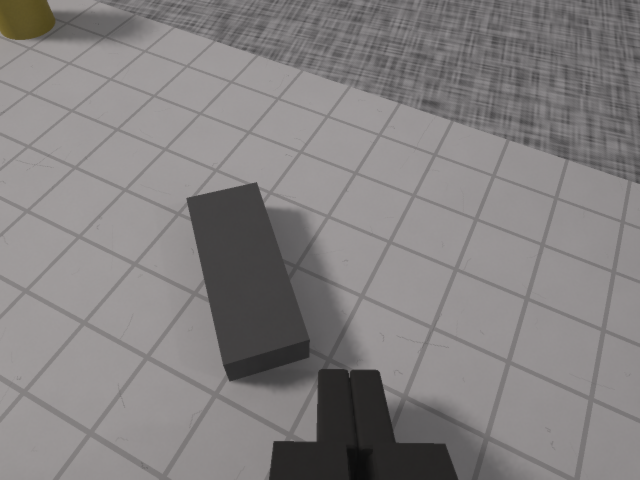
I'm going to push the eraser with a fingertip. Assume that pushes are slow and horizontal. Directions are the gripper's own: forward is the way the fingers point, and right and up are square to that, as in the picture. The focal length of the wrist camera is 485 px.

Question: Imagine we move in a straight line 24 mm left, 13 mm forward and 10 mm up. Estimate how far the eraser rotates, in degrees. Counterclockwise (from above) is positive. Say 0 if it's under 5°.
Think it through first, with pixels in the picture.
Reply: The push goes from [347, 402] to [261, 340].
In the picture, it goes mostly left.
The center of mass is at [244, 273].
The push's line passes below the center of mass.
Pushing left, below the center of mass, turns it clockwise.
Answer: -12
